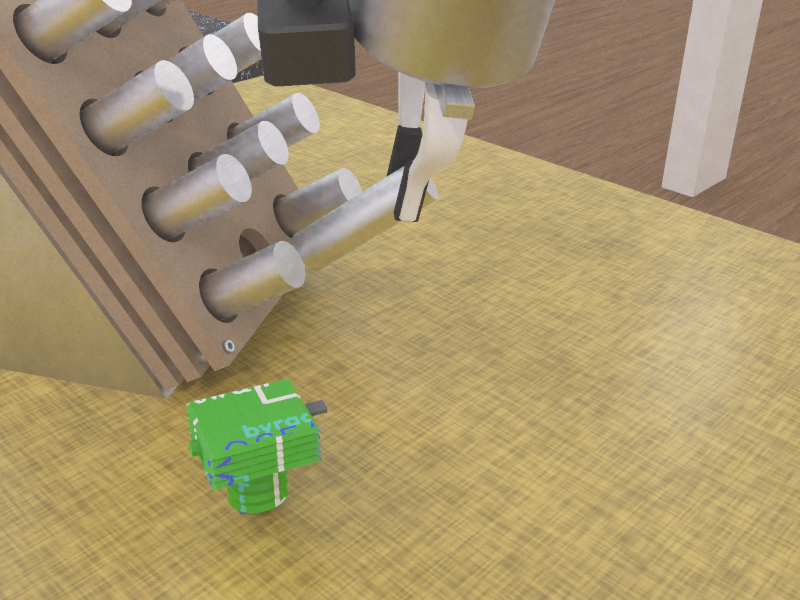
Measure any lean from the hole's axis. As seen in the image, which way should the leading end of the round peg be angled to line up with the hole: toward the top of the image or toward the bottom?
top
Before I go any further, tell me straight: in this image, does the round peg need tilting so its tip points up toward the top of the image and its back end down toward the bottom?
Yes
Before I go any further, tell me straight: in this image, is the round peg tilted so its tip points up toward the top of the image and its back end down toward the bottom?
No
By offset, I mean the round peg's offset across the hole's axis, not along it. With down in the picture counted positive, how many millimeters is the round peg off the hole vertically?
8.8 mm
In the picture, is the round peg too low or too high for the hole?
It's too low in the picture.
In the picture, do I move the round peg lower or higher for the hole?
Move it higher in the picture.
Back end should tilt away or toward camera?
toward
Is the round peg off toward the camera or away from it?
away
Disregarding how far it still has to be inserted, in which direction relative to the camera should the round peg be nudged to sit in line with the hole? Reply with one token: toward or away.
toward
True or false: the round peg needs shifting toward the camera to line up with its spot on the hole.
True
